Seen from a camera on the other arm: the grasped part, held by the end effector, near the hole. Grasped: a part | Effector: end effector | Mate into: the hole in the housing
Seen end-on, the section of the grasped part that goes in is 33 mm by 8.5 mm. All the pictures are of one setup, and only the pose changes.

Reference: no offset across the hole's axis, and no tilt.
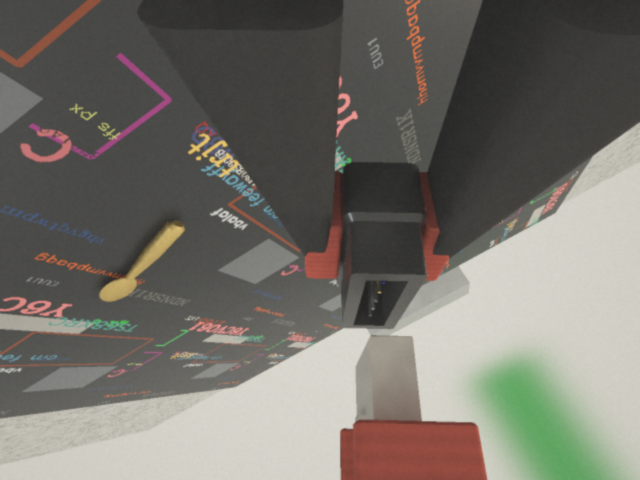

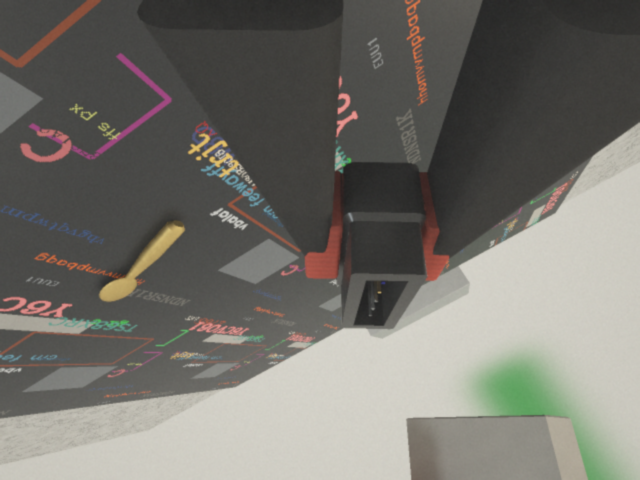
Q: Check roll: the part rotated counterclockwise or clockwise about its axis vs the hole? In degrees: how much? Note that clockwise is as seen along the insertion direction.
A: 33° clockwise
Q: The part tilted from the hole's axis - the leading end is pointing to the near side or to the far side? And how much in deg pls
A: 1° to the near side
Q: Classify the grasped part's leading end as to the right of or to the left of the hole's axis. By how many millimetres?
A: 19.5 mm right
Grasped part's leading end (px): [476, 417]
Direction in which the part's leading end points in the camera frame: [0.03, -0.87, 0.48]

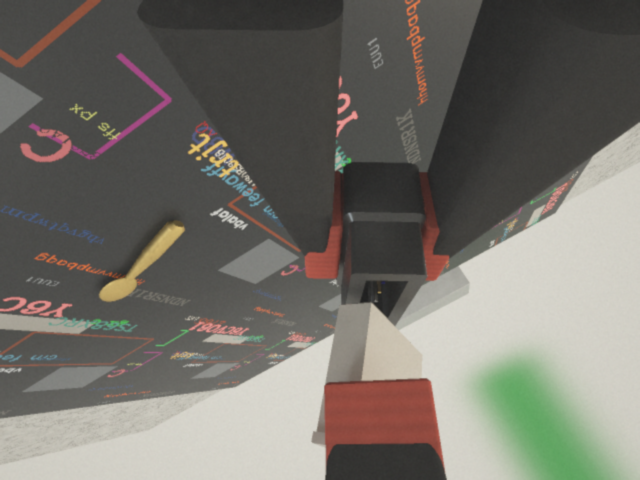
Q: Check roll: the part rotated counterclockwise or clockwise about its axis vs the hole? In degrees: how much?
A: 33° counterclockwise
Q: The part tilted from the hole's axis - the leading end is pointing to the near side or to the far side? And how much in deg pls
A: 6° to the far side
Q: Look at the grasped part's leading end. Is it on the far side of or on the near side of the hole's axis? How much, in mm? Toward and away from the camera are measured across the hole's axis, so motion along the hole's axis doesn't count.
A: 6.0 mm to the far side
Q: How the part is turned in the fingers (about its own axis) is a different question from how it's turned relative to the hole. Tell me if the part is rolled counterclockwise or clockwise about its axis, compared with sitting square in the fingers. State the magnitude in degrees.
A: 22° counterclockwise
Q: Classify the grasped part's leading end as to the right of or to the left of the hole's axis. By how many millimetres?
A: 1.7 mm right
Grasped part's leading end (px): [384, 331]
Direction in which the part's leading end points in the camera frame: [0.20, -0.81, 0.55]

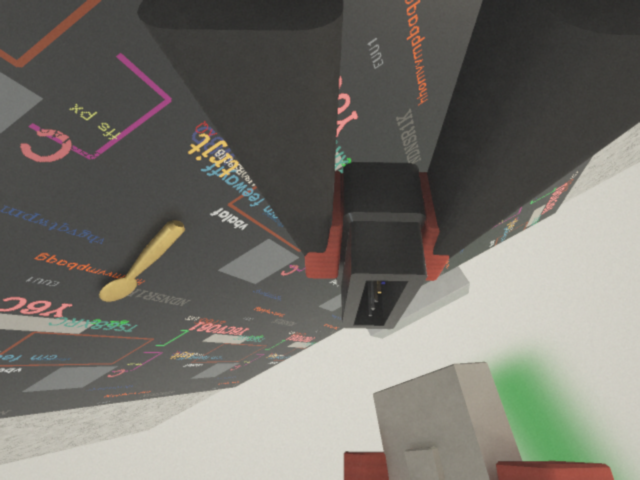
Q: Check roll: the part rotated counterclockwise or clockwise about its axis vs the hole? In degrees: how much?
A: 21° clockwise
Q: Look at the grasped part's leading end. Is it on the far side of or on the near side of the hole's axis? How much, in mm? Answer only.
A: 3.1 mm to the far side
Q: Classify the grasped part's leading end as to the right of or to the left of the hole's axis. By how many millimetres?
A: 9.3 mm right
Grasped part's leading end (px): [421, 379]
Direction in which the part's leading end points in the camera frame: [-0.13, -0.85, 0.50]

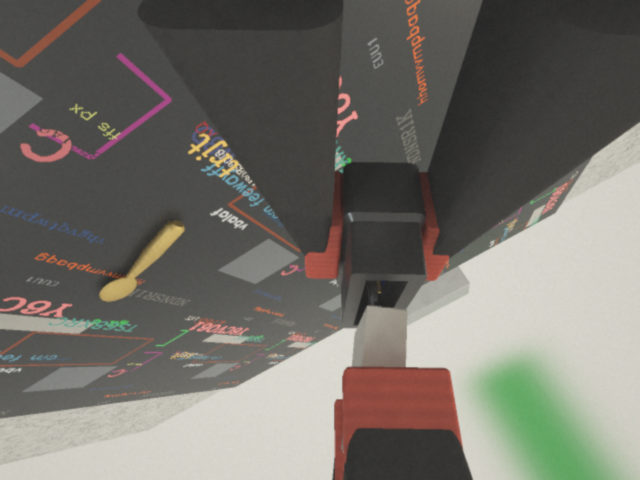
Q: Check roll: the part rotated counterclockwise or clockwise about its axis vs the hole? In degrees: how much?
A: 0°
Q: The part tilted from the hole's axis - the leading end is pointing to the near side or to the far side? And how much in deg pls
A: 4° to the near side
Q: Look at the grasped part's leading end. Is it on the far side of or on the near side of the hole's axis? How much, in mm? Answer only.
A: 2.1 mm to the far side
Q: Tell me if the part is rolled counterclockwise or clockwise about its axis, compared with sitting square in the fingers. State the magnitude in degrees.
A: 0°
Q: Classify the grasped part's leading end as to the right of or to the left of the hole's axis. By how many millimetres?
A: 0.2 mm left
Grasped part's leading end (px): [376, 323]
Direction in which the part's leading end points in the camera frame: [0.13, -0.90, 0.42]

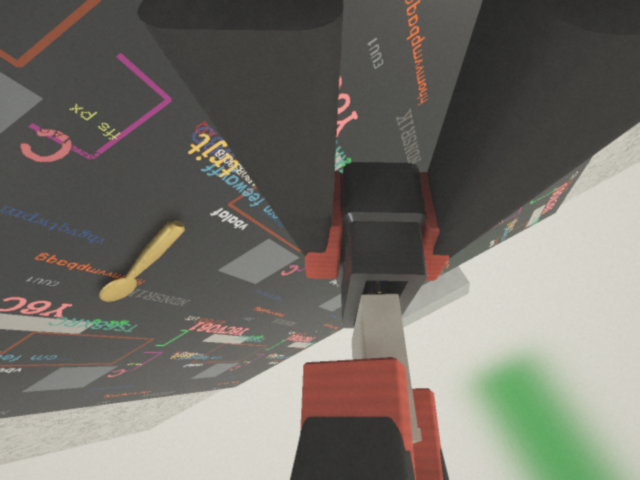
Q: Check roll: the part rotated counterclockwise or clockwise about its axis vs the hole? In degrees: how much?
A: 0°
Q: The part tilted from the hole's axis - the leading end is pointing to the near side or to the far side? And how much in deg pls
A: 4° to the far side
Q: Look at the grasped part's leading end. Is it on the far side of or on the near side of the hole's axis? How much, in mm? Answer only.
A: 6.4 mm to the far side
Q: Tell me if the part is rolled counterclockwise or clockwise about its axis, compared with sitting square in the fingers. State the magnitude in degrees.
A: 23° clockwise
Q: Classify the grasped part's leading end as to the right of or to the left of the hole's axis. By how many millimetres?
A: 1.5 mm left
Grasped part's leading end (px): [371, 319]
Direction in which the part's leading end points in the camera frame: [-0.01, -0.83, 0.56]
